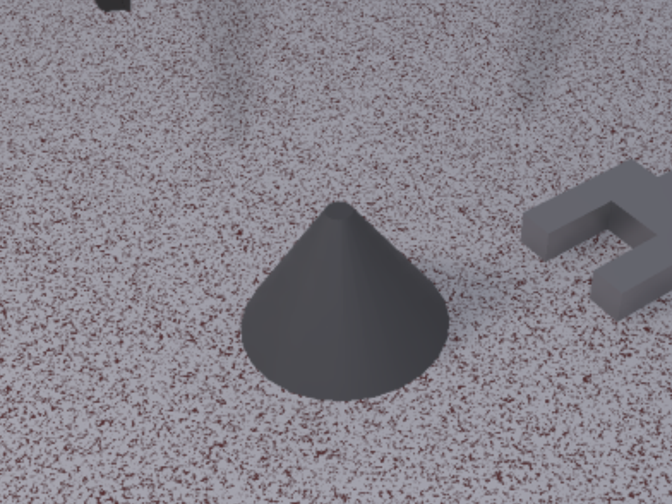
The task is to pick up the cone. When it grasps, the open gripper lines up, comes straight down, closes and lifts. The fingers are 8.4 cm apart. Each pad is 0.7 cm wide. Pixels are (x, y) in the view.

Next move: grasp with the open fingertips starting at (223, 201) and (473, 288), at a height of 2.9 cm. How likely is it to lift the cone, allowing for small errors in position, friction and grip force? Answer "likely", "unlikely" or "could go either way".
could go either way
